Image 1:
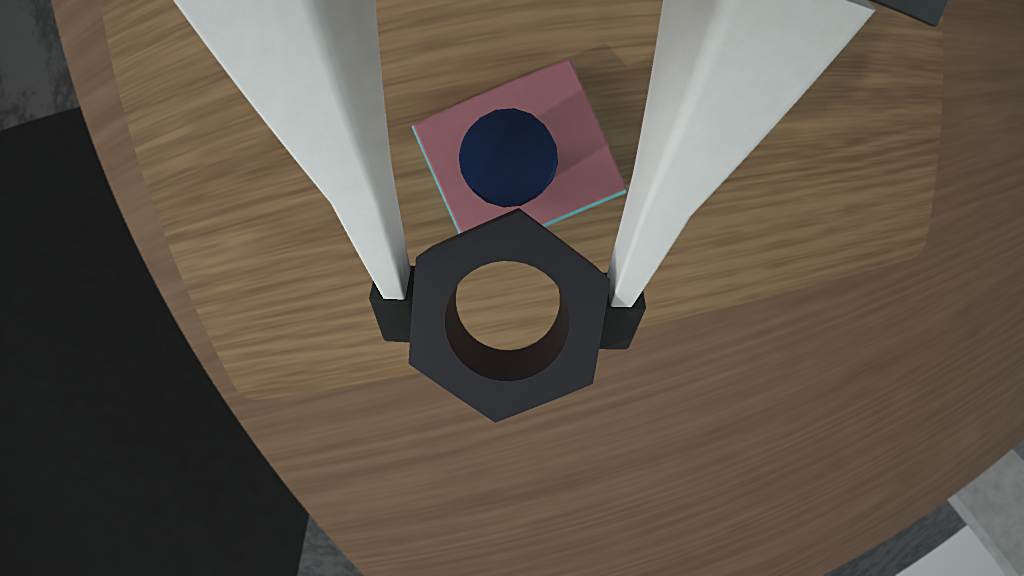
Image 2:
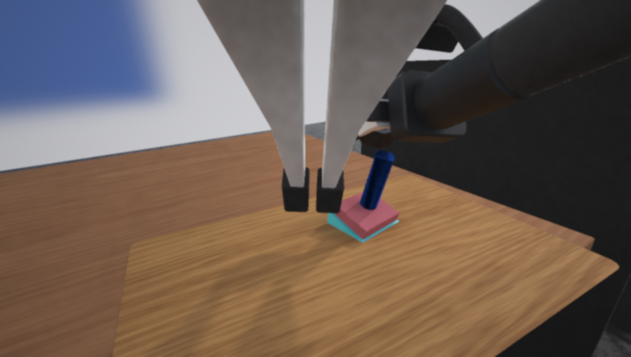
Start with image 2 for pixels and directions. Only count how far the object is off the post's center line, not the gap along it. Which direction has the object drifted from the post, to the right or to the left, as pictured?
It has drifted to the left.
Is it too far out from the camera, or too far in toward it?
Too far out from the camera, 28 mm.
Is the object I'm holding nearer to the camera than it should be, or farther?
It's farther than it should be.
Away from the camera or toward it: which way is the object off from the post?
away
